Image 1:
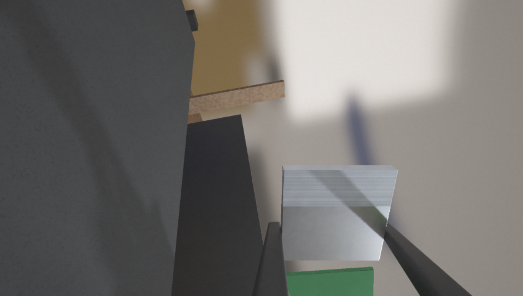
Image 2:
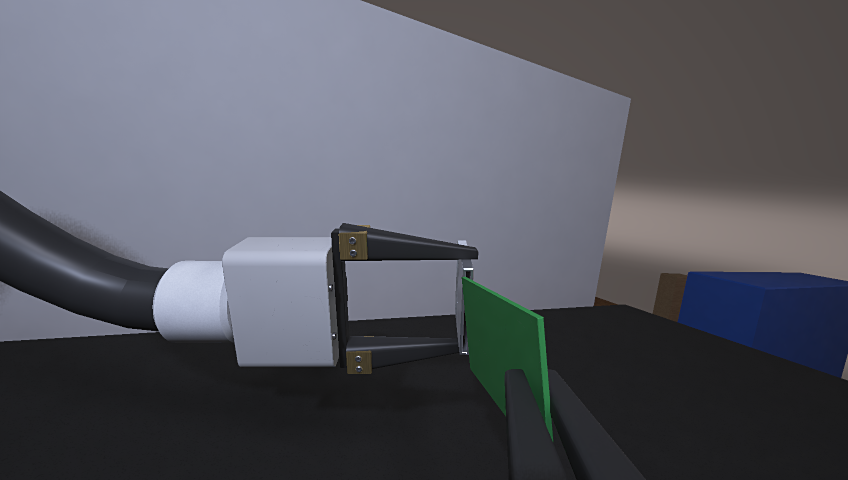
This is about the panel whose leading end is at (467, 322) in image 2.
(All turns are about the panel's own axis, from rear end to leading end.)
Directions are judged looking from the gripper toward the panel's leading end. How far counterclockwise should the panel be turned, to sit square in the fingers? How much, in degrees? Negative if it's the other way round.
-6.2
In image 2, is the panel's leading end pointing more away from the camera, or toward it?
Away
